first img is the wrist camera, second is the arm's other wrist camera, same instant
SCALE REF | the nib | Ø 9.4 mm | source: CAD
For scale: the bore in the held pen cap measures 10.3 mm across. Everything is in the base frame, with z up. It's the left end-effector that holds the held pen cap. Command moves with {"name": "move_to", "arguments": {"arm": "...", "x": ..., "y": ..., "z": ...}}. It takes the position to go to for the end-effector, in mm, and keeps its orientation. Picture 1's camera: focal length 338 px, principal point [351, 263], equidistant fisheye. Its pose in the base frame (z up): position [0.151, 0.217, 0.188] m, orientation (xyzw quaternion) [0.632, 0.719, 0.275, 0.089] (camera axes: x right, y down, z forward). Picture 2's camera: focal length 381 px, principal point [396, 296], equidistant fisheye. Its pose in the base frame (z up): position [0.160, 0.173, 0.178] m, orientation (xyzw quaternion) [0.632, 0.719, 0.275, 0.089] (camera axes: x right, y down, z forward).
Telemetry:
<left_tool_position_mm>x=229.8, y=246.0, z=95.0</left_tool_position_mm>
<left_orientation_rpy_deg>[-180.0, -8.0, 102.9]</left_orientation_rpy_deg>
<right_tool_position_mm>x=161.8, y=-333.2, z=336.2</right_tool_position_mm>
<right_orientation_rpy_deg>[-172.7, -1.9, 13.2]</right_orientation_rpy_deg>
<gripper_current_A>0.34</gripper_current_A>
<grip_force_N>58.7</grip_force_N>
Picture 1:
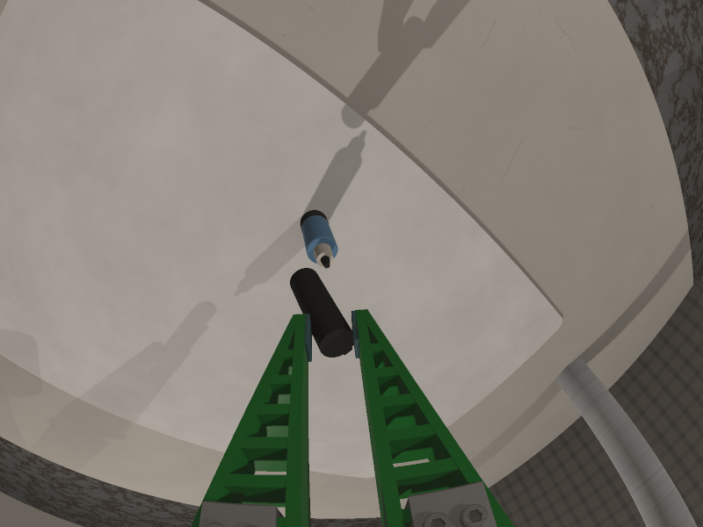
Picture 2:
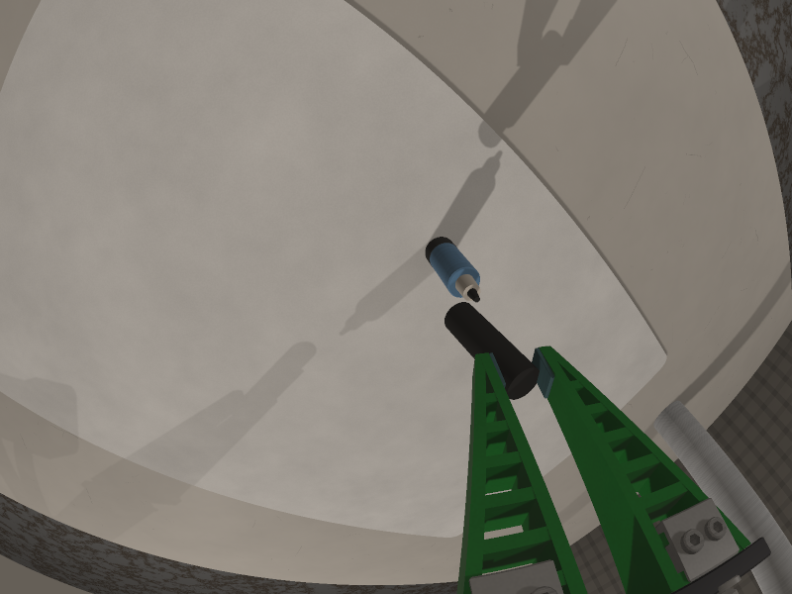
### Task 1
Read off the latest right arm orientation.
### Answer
[-172.7, -1.9, 13.2]
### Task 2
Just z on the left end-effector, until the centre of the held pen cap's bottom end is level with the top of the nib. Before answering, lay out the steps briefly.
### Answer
Now at x=229.8, y=246.0, z=95.0
Move by x=0.0, y=0.0, z=-9.2
x: 229.8 + 0.0 = 229.8
y: 246.0 + 0.0 = 246.0
z: 95.0 - 9.2 = 85.8
So: {"name": "move_to", "arguments": {"arm": "left", "x": 229.8, "y": 246.0, "z": 85.8}}
